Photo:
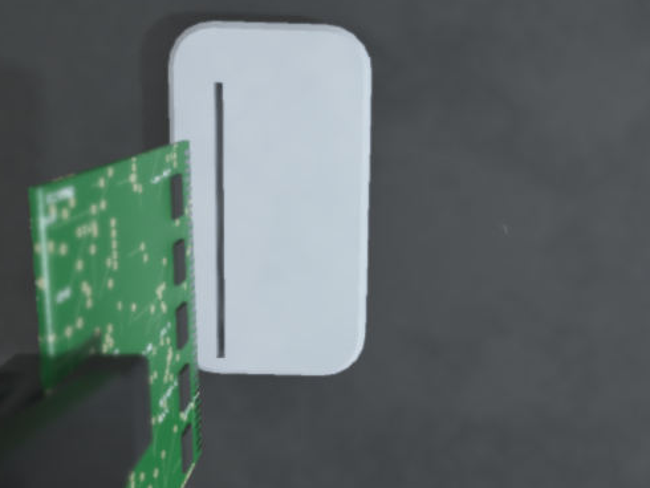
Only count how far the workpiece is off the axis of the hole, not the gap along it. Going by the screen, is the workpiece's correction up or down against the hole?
The correction is up on the screen.
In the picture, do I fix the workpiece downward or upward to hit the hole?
Fix it upward in the picture.
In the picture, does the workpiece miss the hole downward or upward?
It misses downward in the picture.
